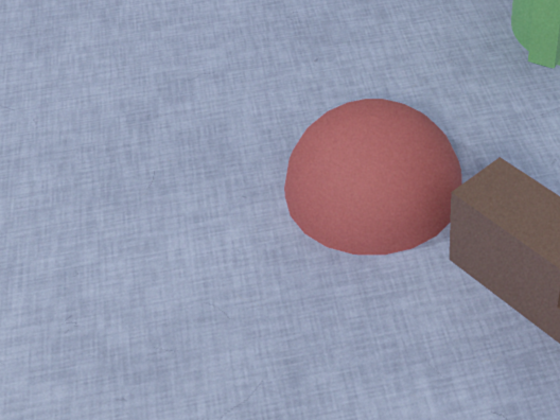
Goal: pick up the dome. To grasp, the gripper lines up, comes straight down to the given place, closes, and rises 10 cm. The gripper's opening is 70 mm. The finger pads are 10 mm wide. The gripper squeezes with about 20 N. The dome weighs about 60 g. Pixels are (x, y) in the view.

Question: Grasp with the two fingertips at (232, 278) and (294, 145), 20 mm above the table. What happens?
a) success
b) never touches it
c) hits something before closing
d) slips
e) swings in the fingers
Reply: c
